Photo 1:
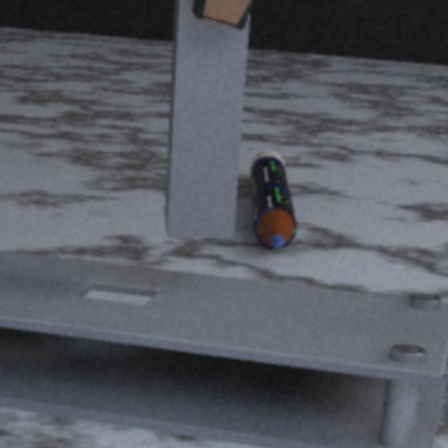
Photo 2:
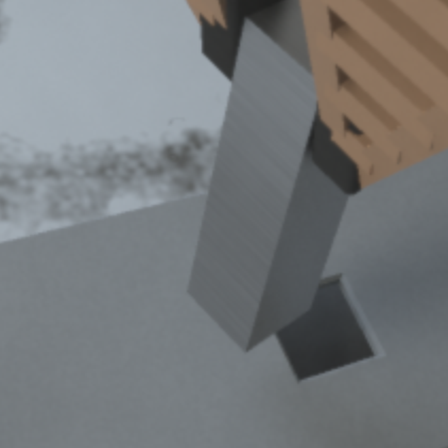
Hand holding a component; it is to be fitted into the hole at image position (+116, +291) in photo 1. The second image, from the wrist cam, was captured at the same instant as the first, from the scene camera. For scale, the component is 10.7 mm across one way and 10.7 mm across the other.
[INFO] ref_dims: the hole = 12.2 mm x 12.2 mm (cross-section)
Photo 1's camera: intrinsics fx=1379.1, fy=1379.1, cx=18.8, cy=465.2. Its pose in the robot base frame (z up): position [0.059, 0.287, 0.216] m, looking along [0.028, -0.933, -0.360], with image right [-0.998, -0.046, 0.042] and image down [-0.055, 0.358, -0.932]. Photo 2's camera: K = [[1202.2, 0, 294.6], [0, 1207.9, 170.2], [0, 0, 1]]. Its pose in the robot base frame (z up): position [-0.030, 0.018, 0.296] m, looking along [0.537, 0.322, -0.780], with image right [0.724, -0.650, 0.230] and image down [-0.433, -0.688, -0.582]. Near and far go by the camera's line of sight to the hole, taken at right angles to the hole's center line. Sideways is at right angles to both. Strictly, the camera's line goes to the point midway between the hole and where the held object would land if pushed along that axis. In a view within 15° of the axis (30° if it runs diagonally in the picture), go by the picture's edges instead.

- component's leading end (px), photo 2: [248, 300]
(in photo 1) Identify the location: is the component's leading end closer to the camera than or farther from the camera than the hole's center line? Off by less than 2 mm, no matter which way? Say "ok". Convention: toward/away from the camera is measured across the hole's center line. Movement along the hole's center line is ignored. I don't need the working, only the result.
closer
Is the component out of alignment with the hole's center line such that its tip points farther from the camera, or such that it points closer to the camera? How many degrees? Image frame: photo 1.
farther, 6 degrees
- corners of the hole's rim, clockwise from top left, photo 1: [72, 295], [93, 280], [159, 288], [142, 303]
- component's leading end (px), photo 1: [198, 227]
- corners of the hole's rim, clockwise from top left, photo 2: [262, 300], [341, 277], [380, 352], [300, 379]
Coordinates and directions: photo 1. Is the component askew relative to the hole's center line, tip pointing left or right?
right
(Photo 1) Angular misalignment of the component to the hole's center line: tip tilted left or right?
right
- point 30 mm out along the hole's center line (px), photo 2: [386, 199]
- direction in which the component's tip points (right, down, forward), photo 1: [0.00, 0.89, 0.45]
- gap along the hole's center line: 12.6 mm
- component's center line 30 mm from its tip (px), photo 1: [209, 41]
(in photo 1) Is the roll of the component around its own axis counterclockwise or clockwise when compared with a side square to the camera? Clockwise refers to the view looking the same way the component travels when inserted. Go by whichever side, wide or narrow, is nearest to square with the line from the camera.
counterclockwise
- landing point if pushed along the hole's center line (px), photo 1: [191, 301]
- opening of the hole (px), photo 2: [321, 326]
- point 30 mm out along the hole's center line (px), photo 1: [129, 114]
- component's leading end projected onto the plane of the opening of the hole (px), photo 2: [229, 349]
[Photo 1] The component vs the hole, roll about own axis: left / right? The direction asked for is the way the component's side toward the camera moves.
right
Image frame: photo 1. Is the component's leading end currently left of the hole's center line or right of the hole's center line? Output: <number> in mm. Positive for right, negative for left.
12.9
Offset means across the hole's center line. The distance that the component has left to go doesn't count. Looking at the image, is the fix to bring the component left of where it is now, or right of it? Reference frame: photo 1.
The fix is to bring it left.
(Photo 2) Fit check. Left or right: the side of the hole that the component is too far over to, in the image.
Left
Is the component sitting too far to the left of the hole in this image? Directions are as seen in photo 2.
Yes
